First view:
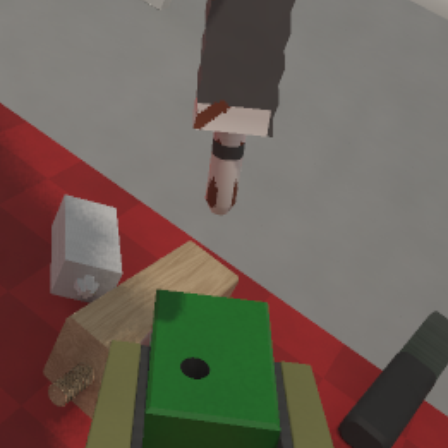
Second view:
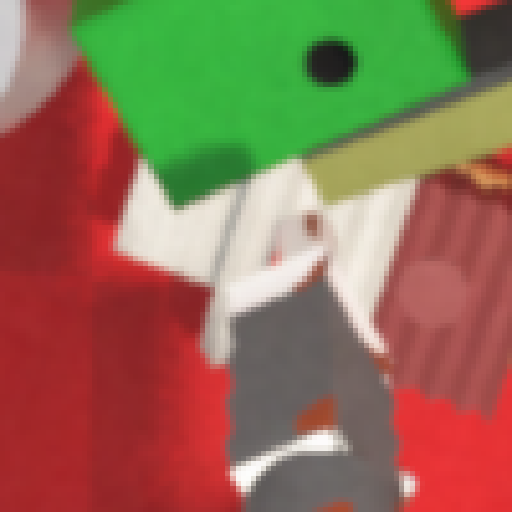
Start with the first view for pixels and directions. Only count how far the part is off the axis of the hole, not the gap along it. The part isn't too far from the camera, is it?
Yes, it is.
